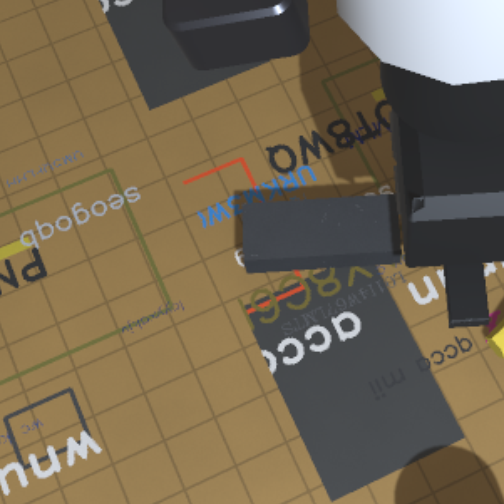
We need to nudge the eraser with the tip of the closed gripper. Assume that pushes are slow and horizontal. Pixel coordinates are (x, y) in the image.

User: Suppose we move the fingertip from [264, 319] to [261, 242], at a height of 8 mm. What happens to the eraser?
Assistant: It slides, and turns clockwise by about 25° (seen from above).
